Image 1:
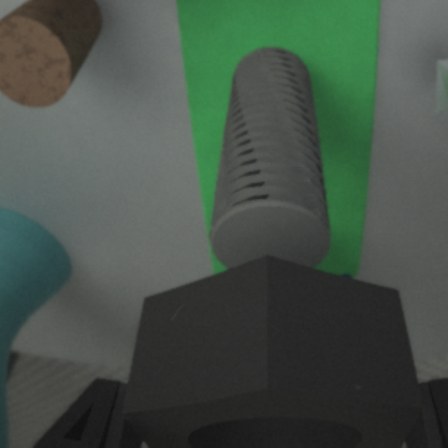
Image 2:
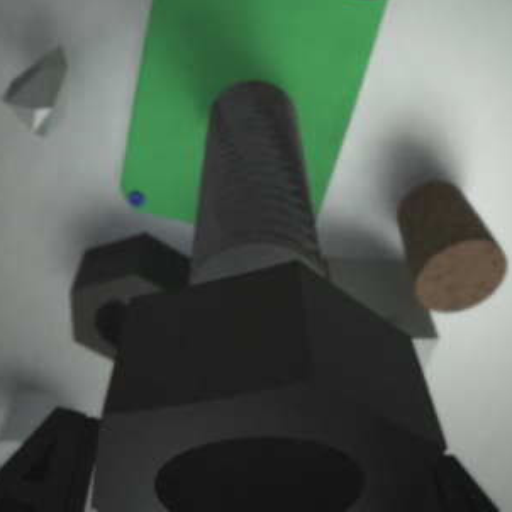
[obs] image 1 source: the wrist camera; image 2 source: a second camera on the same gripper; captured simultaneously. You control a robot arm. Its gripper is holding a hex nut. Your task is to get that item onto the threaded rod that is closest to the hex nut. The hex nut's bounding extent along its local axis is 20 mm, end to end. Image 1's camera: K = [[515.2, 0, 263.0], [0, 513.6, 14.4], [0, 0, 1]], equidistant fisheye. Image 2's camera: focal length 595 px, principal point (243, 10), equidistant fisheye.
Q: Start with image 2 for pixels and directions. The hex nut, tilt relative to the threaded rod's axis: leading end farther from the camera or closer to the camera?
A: Farther

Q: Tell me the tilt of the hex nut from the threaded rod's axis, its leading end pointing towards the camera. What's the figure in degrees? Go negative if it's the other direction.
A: -3

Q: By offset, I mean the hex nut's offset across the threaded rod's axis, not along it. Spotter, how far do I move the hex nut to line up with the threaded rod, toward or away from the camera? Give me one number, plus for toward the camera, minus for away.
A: -1 mm

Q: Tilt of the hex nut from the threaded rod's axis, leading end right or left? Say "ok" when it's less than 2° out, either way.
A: ok
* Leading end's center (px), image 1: (273, 333)
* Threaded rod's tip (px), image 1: (270, 246)
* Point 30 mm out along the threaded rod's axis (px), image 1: (268, 383)
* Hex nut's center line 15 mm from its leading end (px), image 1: (274, 413)
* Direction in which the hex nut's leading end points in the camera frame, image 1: [0.00, -0.41, 0.91]
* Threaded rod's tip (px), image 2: (257, 292)
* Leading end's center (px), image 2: (257, 375)
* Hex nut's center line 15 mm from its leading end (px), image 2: (259, 458)
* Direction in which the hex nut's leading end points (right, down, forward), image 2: [0.00, -0.22, 0.98]
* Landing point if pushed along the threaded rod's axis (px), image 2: (255, 286)
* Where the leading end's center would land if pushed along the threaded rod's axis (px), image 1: (273, 250)

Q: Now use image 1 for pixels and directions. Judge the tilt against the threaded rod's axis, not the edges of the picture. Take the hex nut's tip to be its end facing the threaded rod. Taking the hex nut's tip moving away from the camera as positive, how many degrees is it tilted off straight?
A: -3°

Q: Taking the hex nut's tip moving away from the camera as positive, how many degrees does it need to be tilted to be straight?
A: 3°
